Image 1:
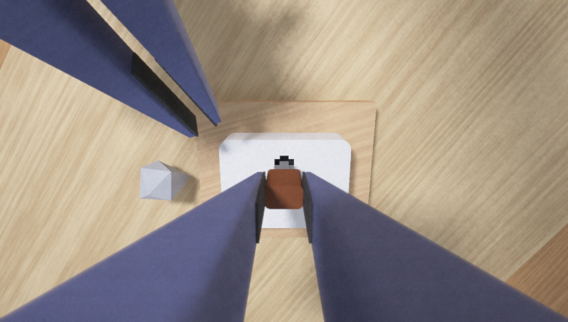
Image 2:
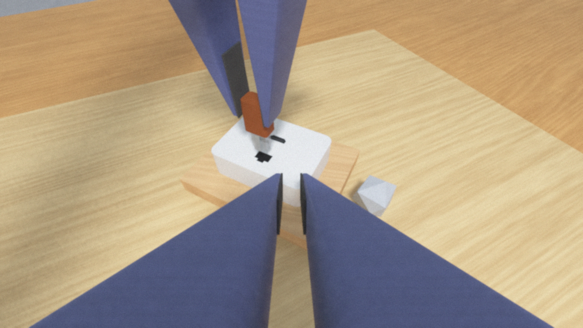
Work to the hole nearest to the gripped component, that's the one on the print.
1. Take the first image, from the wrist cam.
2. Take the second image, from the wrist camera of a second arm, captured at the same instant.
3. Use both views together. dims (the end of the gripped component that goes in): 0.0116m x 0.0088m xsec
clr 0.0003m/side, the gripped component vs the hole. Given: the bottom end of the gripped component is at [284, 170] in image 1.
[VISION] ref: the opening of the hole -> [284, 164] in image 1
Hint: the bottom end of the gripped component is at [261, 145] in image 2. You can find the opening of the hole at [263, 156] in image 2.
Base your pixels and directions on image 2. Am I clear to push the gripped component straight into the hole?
Yes. It's lined up and straight, so slide it straight in.
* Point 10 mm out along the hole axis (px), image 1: [284, 169]
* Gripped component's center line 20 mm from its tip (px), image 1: [284, 182]
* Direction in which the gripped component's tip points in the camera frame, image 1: [0.00, -0.28, 0.96]
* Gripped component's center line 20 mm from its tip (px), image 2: [259, 124]
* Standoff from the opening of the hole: 12 mm
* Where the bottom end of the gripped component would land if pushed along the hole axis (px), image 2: [263, 156]
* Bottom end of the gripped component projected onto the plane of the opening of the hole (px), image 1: [284, 164]
